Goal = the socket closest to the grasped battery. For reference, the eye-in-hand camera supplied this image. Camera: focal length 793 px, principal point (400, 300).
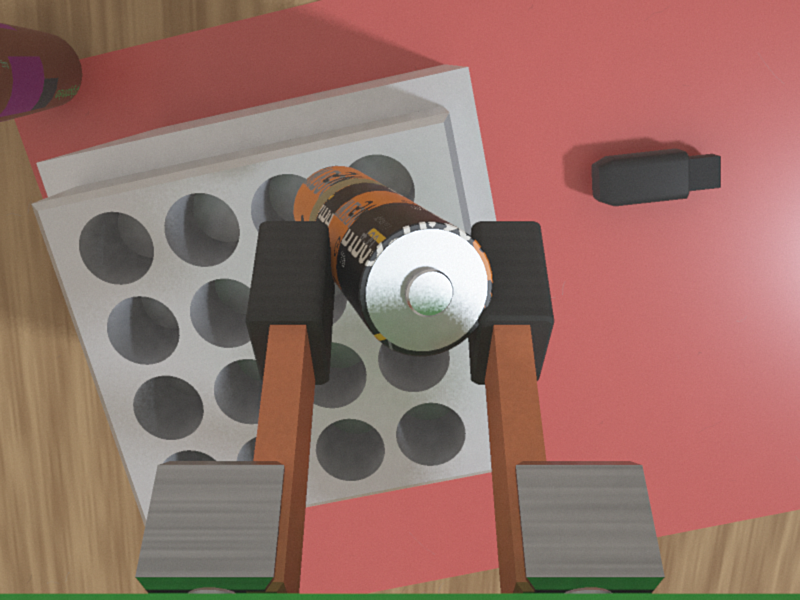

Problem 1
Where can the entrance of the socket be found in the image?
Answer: (376, 193)
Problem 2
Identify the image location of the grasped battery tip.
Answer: (337, 210)
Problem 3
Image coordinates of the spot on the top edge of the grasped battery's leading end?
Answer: (336, 165)
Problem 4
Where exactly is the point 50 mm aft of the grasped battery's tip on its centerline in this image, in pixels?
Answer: (398, 265)
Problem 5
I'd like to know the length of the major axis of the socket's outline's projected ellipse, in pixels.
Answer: 77 px
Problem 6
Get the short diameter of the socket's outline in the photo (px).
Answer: 75 px
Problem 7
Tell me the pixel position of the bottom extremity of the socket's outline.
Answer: (377, 230)
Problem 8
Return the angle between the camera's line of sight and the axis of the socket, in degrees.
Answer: 9.3°
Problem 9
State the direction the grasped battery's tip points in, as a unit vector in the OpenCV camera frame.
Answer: [-0.25, -0.27, 0.93]
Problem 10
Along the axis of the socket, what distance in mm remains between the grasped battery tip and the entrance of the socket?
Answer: Hard to tell when looking along the axis: probably 31 to 52 mm. A look from the side would help.
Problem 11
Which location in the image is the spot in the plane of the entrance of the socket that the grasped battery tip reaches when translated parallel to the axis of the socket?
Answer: (347, 185)
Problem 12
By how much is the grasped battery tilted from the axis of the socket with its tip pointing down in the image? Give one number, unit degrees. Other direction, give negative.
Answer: 0.7
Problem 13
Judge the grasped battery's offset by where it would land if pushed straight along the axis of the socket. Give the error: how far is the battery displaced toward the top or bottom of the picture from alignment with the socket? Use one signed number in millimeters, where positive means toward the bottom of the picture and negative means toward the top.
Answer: -2 mm
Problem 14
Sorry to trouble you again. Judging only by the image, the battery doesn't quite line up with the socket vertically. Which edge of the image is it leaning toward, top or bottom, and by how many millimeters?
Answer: Top, 2 mm
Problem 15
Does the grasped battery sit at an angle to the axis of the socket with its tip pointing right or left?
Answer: Left
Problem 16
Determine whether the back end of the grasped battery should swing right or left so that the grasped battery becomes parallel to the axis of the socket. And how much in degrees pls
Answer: Left, 14.7°
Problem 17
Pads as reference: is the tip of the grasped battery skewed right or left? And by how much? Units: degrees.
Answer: Left, 14.7°
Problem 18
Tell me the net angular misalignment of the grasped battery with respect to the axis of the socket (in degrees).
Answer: 14.8°
